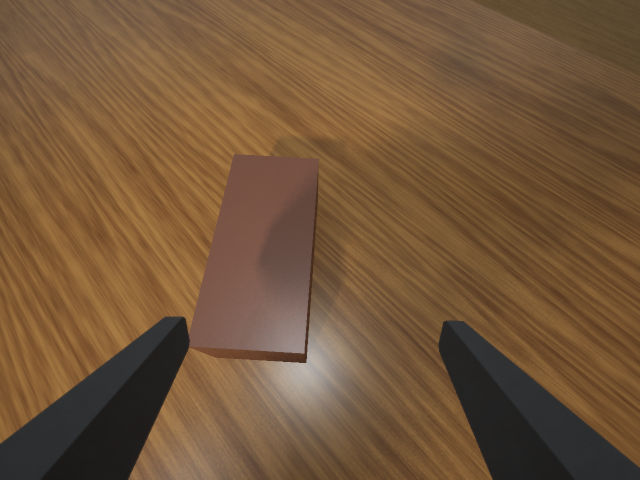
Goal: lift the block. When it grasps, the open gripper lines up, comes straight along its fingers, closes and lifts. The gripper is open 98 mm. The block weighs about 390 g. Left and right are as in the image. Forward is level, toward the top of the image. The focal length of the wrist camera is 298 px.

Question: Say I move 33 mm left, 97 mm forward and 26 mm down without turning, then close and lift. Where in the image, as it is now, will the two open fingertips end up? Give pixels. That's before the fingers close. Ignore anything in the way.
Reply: (182, 175) and (342, 178)

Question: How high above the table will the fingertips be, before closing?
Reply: 73 mm

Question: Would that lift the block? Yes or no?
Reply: No
